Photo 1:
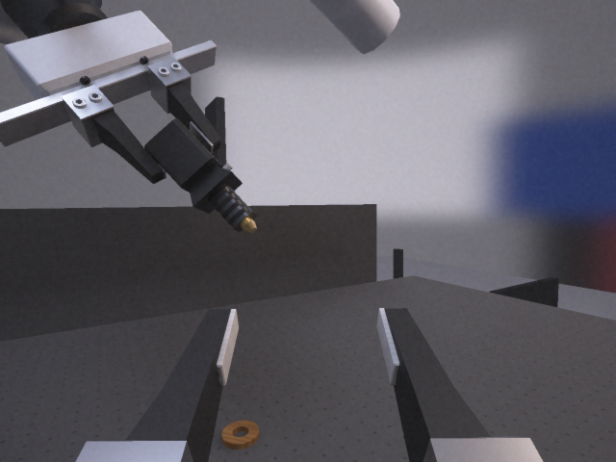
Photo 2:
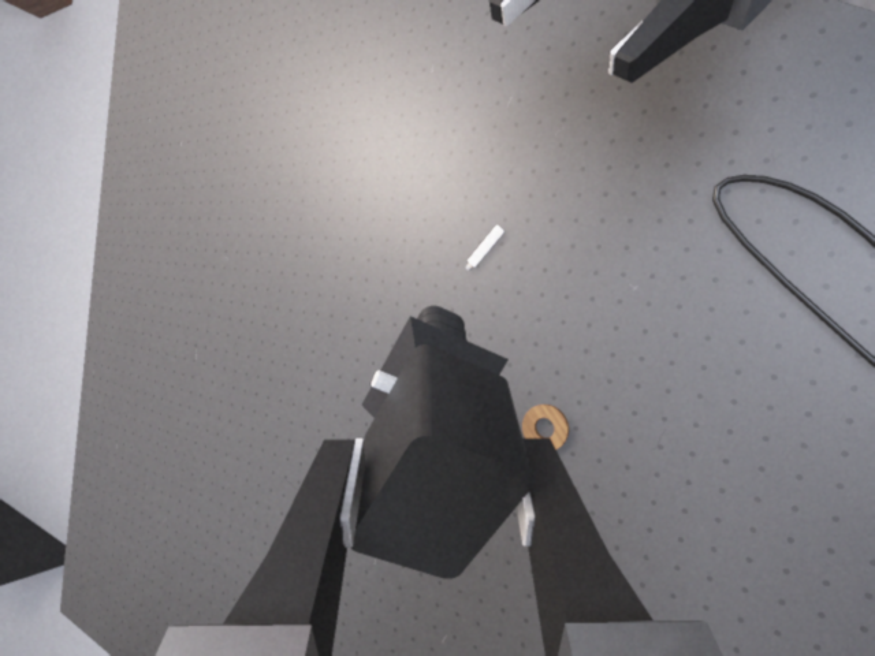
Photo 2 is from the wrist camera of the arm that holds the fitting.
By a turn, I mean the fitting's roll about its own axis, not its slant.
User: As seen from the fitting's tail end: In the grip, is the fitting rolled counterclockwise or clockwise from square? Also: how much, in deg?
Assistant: 27.6 degrees clockwise

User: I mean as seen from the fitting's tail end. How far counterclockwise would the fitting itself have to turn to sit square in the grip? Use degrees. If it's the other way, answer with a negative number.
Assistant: 27.6
